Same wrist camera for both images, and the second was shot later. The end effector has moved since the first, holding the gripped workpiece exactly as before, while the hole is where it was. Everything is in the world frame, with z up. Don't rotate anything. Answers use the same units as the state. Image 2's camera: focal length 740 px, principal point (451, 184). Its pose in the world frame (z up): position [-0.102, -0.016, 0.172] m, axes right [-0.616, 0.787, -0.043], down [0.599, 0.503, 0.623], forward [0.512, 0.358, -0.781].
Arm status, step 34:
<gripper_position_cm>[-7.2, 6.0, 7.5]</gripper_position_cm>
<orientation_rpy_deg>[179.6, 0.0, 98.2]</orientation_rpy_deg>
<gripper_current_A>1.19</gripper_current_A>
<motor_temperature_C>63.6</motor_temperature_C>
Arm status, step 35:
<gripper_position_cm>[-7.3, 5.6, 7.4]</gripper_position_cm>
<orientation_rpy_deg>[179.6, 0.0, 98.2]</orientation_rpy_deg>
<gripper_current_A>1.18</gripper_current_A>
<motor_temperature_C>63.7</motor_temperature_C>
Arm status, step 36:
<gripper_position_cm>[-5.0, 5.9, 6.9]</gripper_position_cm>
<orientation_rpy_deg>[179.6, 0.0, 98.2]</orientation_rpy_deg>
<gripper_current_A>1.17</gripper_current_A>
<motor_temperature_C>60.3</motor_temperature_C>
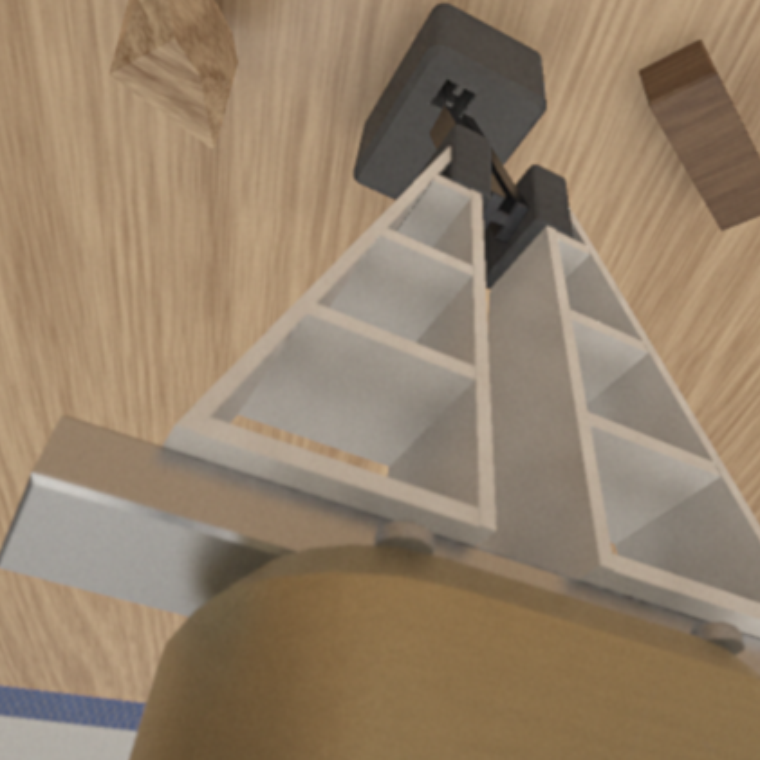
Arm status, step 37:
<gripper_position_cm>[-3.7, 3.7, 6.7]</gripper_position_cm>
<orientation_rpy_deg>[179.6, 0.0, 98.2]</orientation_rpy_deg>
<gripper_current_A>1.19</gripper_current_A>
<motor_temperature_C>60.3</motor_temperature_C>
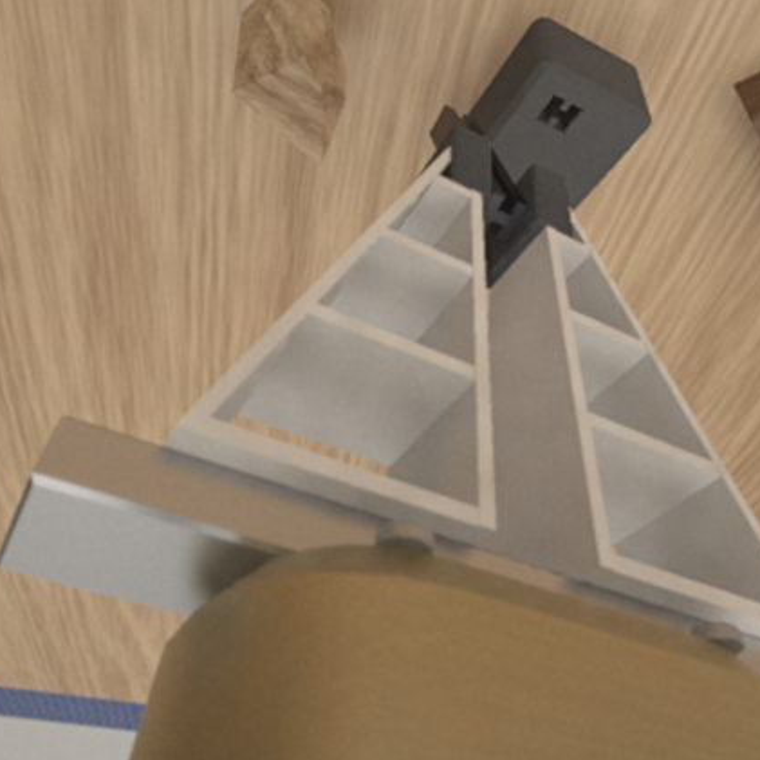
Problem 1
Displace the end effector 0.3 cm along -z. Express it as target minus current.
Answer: [0.0, 0.0, -0.3]
